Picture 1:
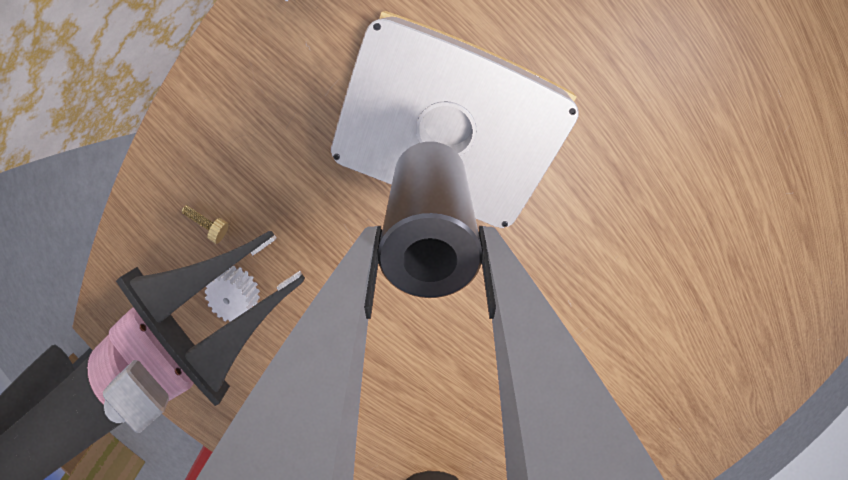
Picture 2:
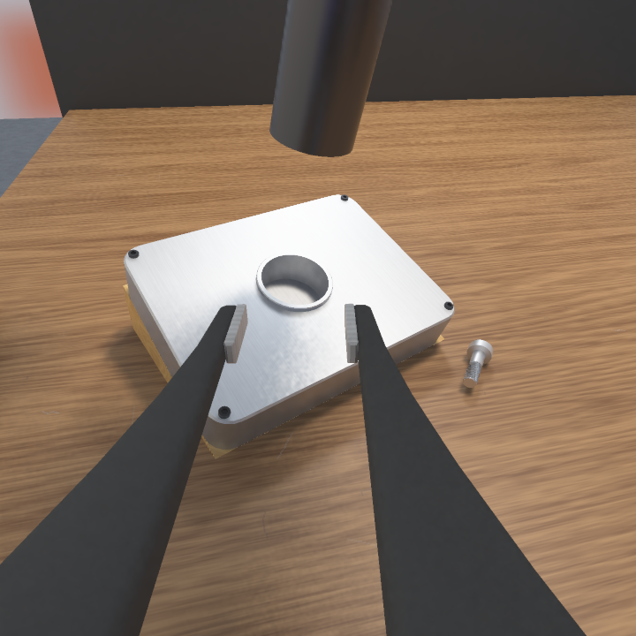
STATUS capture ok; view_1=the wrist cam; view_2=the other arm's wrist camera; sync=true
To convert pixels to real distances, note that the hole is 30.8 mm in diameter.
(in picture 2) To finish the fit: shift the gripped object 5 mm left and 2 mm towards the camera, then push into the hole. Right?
Not yet. That move goes the wrong way. Tilt the gripped object's rear end 8.4 deg towards the camera, pivoting on its tip. Shift the gripped object 5 mm right and 2 mm towards the camera. Then push it straight in.
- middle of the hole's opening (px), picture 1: (445, 131)
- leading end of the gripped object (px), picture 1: (430, 175)
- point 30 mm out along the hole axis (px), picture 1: (440, 152)
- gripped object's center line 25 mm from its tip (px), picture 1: (430, 203)
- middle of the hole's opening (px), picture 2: (295, 278)
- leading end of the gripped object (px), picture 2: (311, 137)
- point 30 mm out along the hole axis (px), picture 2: (307, 227)
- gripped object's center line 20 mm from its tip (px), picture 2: (324, 75)
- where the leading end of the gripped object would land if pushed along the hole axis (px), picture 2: (284, 272)
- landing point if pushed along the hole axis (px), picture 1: (445, 121)
